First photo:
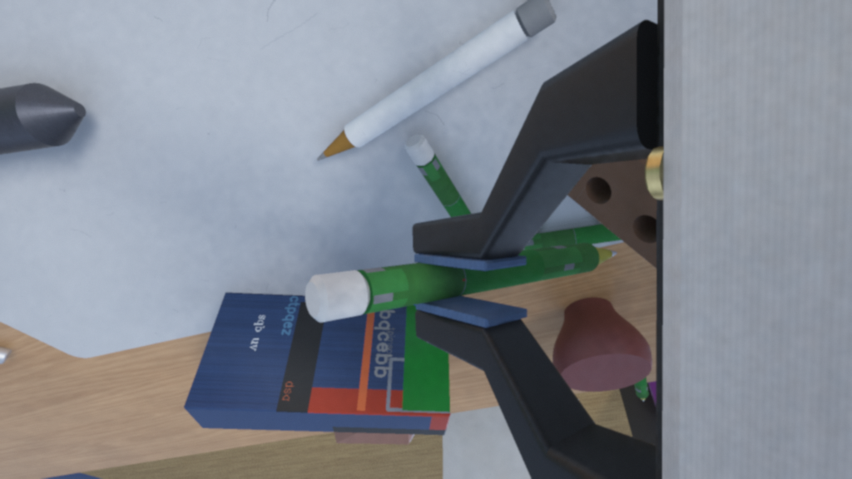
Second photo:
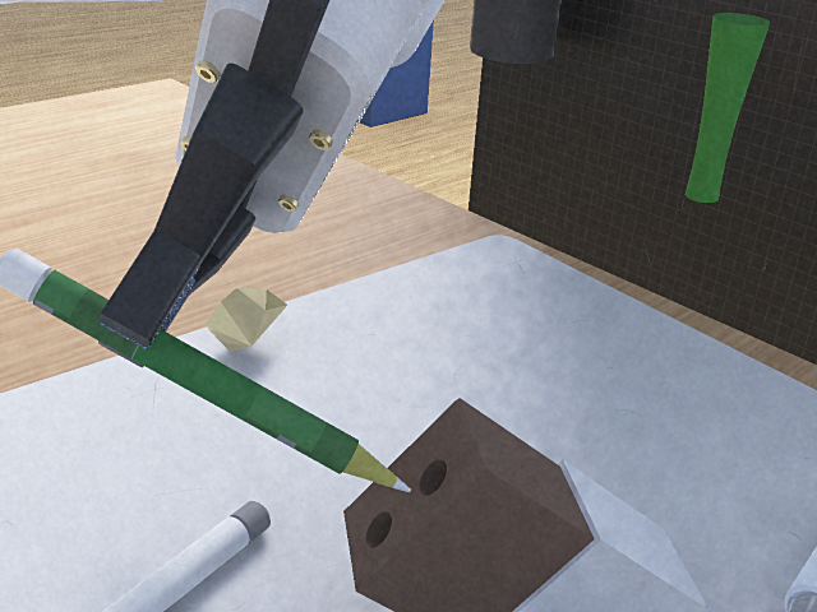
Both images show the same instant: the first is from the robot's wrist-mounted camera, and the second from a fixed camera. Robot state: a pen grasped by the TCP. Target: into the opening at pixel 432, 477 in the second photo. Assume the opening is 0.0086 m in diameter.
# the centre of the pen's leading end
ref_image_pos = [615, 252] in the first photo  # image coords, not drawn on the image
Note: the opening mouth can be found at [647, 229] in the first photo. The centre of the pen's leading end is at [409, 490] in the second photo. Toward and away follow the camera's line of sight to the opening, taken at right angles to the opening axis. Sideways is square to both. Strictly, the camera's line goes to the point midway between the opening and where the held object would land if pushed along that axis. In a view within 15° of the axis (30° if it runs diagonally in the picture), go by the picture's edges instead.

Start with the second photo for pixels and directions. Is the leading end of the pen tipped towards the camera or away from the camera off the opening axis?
towards

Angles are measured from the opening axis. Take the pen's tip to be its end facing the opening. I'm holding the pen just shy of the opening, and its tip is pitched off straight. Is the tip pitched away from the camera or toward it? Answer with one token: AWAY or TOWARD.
TOWARD

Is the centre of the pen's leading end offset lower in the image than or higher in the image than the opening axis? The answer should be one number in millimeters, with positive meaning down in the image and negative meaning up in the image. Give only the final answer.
4.9

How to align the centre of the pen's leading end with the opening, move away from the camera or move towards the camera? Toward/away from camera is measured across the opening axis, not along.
away

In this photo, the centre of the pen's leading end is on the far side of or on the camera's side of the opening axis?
camera's side
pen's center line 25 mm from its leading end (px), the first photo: [562, 260]
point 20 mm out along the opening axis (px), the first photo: [607, 257]
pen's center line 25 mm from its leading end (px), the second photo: [304, 432]
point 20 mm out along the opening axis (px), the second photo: [363, 434]
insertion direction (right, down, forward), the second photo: [0.73, 0.53, 0.44]
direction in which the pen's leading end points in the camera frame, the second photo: [0.85, 0.50, 0.13]
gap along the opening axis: 7.2 mm
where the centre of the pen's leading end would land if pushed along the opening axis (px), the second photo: [434, 505]
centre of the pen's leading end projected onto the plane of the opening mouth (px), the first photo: [629, 243]

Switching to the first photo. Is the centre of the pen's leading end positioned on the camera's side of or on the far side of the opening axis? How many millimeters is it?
8.0 mm to the far side

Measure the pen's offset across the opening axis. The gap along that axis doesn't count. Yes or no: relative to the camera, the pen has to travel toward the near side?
Yes
